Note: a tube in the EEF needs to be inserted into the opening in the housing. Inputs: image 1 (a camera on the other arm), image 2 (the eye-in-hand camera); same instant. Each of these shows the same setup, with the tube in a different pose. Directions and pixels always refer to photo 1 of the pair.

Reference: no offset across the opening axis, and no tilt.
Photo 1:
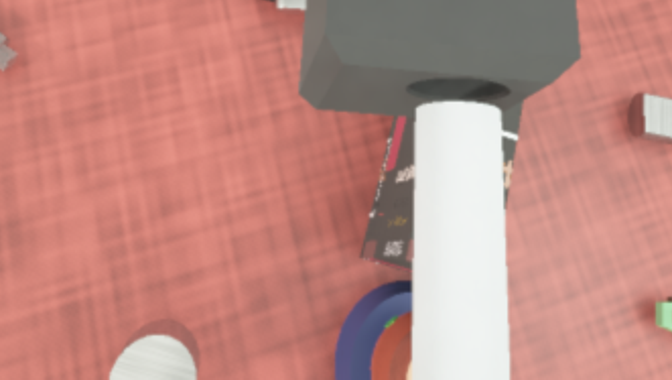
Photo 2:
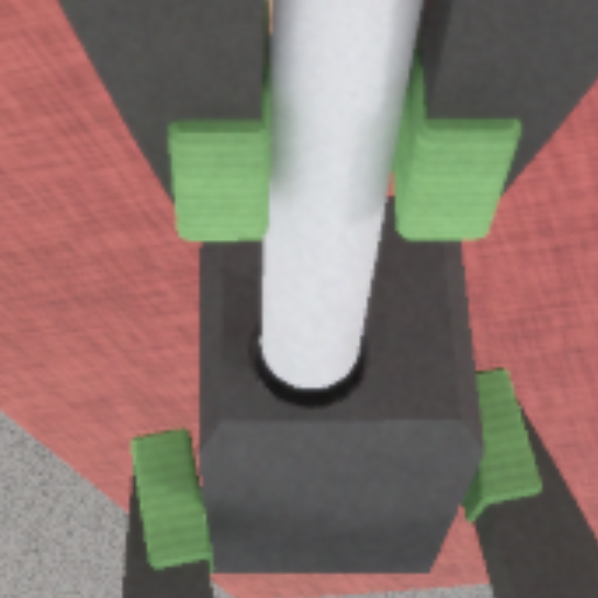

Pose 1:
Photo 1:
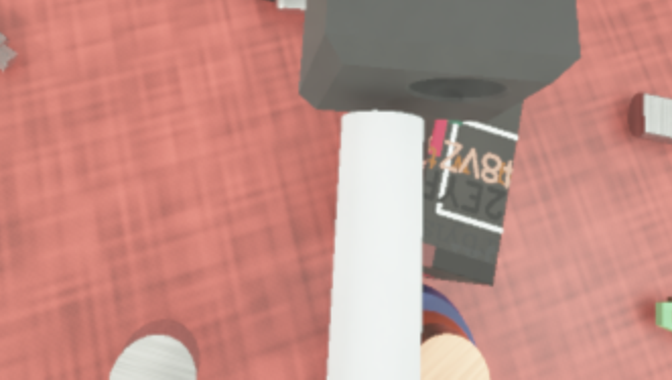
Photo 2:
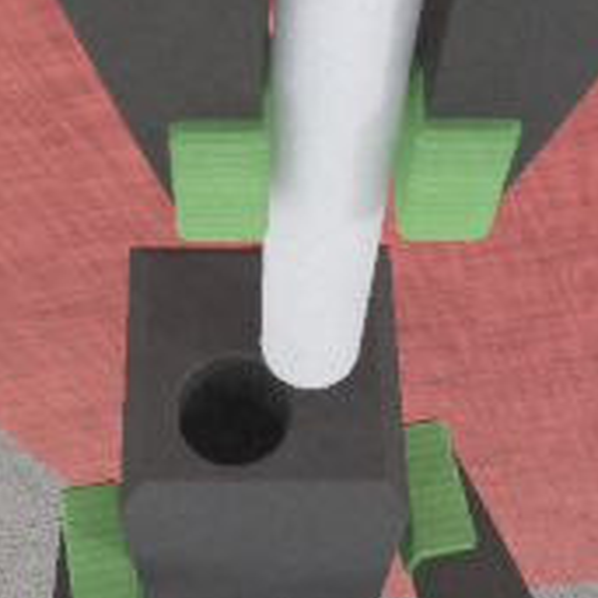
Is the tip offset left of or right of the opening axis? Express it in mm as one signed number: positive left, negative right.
8.7
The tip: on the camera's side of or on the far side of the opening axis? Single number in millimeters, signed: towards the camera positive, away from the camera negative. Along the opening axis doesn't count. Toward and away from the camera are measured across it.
-3.8
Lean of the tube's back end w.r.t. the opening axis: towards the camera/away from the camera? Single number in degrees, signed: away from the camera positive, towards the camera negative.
0
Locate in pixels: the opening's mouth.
(457, 90)
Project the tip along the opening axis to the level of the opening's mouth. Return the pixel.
(383, 95)

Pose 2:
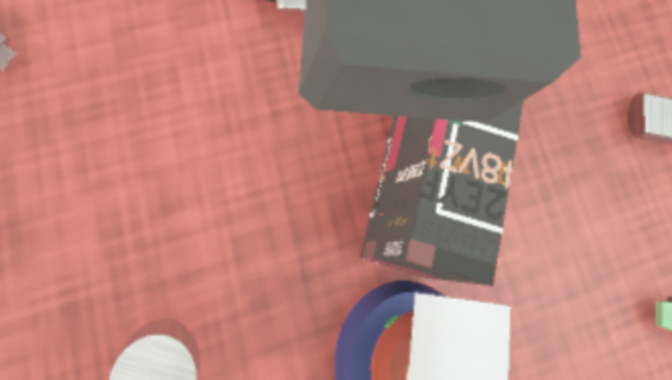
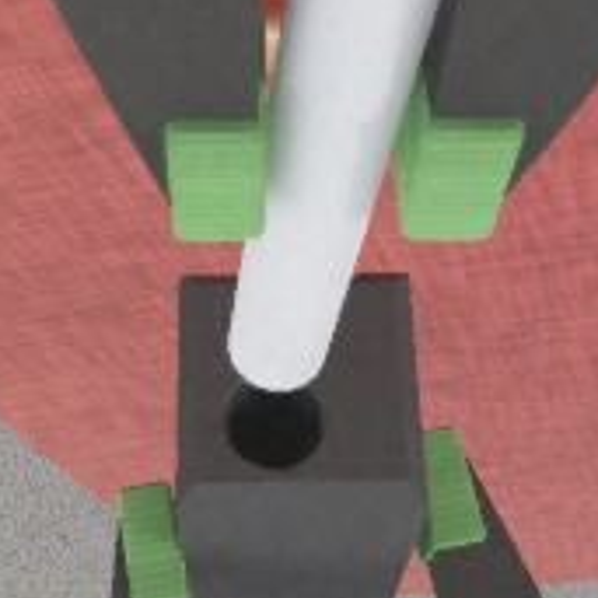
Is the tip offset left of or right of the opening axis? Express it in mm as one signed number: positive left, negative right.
-0.3
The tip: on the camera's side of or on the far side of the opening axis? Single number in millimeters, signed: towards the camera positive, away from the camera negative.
0.4
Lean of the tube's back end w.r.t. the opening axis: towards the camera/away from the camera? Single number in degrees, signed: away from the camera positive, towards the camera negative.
-1
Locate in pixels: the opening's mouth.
(457, 90)
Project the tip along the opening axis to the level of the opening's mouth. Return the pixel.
(459, 89)

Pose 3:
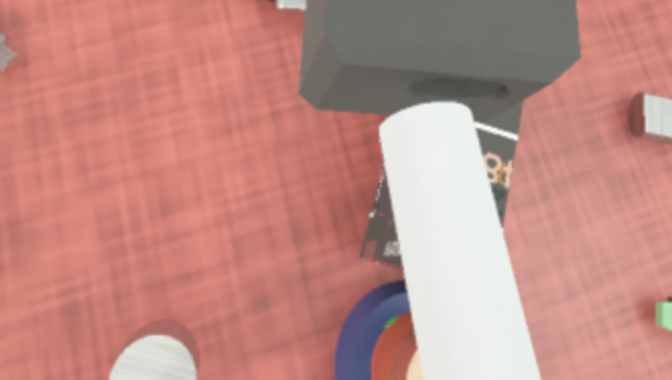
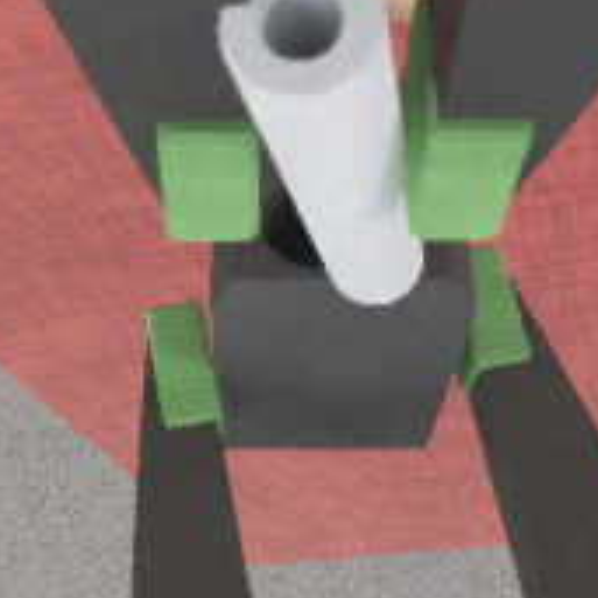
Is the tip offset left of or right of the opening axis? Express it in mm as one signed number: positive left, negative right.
3.5
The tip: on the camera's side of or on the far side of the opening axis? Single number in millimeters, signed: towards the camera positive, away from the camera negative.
8.6
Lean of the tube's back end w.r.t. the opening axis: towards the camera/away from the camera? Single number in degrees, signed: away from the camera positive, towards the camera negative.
-11
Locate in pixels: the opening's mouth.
(457, 90)
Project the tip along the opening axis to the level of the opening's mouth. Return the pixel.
(425, 71)
